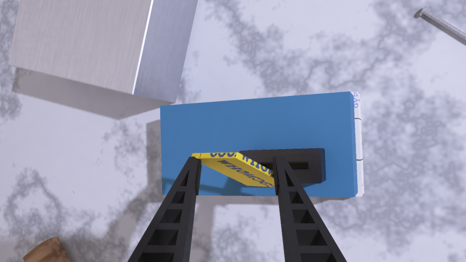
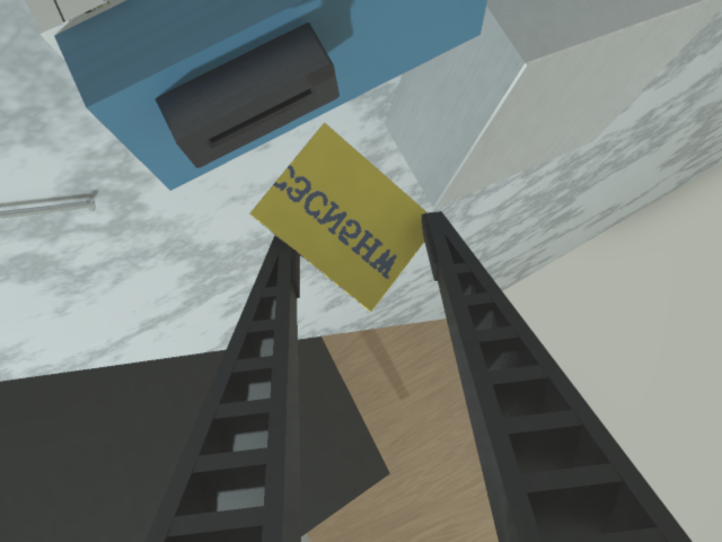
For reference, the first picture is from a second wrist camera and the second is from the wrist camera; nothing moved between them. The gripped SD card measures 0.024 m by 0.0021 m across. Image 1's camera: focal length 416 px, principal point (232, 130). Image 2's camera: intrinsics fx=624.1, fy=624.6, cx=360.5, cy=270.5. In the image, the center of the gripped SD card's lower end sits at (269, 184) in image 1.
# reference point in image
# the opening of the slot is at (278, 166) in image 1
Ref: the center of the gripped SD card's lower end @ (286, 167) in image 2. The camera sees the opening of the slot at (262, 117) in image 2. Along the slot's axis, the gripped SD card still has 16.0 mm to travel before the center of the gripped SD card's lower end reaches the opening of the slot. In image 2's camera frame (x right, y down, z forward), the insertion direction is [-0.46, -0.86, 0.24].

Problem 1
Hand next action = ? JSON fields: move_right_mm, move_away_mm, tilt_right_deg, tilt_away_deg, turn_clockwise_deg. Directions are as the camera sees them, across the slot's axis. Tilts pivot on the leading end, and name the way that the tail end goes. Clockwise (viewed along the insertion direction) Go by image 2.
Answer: {"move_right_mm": 0.3, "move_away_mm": 6.3, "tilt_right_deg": -23, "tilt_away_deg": -26, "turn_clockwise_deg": -5}
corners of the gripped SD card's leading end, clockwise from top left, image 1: (248, 181), (294, 183), (293, 188), (247, 185)
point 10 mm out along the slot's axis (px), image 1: (272, 167)
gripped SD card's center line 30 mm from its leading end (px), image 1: (216, 157)
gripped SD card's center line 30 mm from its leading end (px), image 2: (397, 261)
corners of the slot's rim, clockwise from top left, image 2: (209, 140), (311, 89), (313, 95), (213, 146)
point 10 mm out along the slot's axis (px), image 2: (281, 155)
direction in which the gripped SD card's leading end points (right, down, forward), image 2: [-0.76, -0.62, -0.21]
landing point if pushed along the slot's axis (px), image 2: (253, 104)
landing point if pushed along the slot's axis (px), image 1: (280, 181)
